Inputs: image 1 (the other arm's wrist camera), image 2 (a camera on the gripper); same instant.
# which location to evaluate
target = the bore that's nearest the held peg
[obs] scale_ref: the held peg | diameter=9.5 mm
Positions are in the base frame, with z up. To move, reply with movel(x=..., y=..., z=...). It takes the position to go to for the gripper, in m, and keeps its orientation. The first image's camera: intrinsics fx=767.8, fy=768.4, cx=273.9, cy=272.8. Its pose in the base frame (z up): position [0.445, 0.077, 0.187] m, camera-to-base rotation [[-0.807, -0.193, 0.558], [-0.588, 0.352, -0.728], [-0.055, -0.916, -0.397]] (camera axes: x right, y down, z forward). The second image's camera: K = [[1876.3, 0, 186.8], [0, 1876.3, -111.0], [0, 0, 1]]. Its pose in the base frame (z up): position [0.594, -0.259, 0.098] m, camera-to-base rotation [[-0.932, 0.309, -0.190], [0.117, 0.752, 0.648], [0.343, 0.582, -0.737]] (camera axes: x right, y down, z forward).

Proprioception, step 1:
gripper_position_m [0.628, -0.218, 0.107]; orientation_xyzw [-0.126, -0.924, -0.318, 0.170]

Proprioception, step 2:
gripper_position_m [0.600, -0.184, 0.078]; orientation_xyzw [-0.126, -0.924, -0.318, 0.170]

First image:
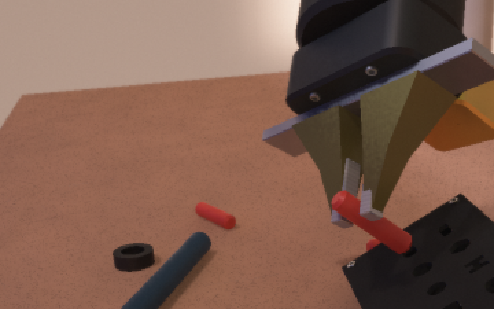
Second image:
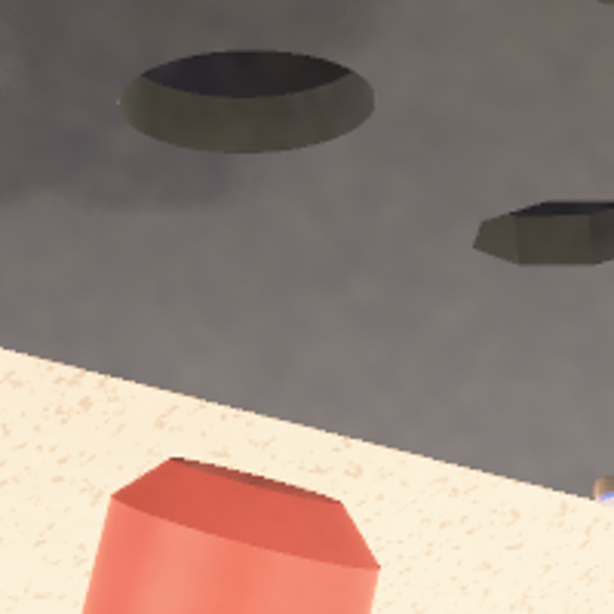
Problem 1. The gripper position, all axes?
[0.600, -0.184, 0.078]
